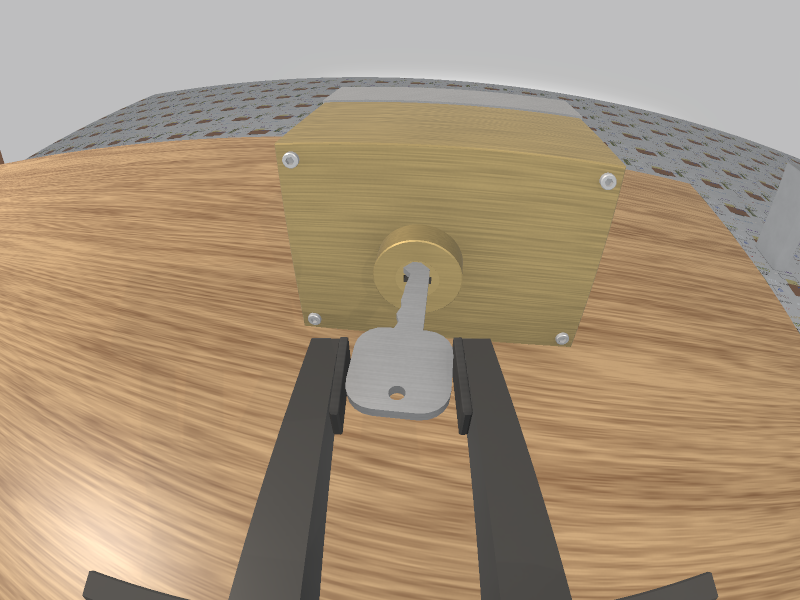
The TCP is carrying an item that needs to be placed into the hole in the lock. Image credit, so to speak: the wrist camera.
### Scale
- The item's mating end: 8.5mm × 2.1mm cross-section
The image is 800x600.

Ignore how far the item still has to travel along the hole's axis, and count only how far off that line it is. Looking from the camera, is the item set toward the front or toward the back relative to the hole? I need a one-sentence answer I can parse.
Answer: It is set toward the front.
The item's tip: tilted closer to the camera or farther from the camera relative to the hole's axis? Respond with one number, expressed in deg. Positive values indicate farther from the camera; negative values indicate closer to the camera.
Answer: -4.8
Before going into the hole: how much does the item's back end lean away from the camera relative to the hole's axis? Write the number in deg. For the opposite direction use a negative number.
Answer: 4.8
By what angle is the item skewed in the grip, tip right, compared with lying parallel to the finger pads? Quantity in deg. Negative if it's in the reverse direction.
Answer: 6.9
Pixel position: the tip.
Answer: [416, 264]
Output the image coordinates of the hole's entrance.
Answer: [417, 279]
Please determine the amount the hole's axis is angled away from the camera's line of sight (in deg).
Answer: 36.6 deg
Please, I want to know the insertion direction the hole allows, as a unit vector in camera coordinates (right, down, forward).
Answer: [0.12, -0.63, 0.77]
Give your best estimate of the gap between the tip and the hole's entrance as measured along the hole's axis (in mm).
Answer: 3.0 mm
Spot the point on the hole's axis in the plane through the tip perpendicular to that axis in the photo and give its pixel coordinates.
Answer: [416, 284]
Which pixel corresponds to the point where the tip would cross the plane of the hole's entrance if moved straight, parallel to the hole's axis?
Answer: [417, 259]
